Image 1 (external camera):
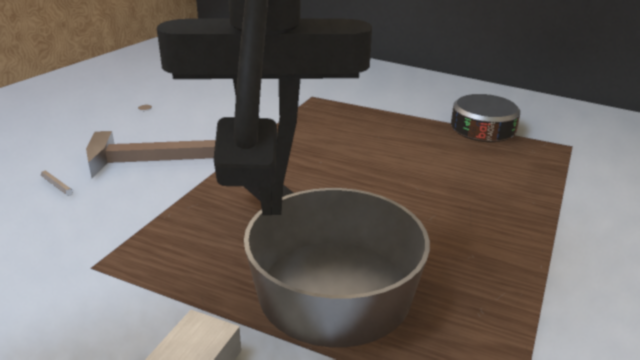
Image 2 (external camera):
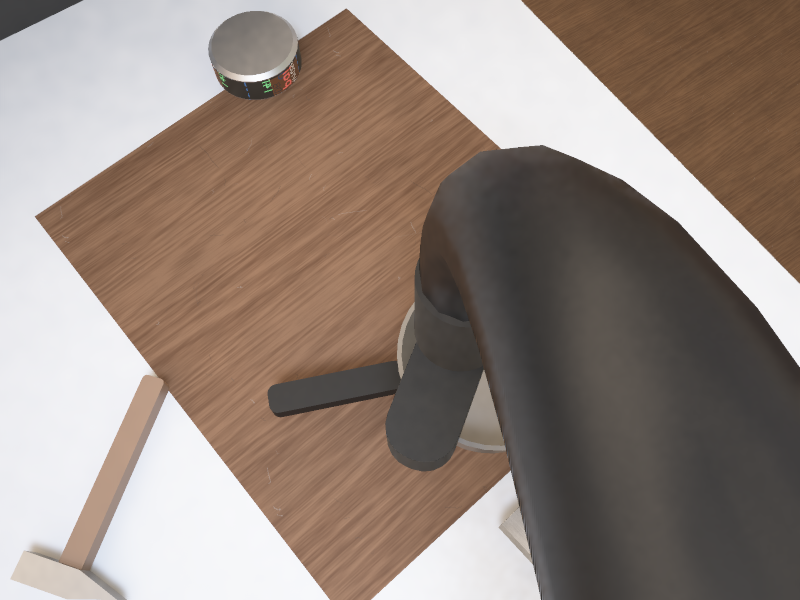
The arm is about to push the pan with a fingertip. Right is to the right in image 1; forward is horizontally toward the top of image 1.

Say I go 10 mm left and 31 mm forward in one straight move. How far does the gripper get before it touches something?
All the way
